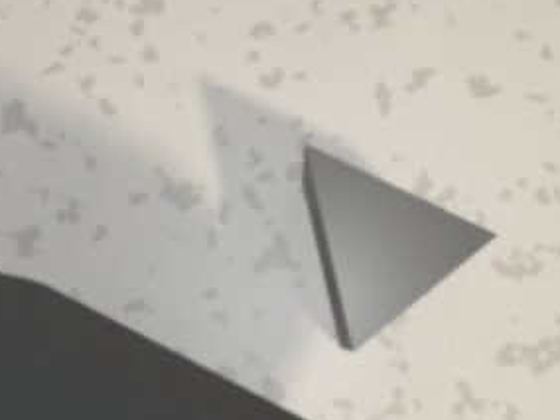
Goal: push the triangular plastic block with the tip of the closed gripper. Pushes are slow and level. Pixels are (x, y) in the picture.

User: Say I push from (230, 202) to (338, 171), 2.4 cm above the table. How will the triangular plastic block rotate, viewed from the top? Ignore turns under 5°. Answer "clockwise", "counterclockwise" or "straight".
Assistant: clockwise
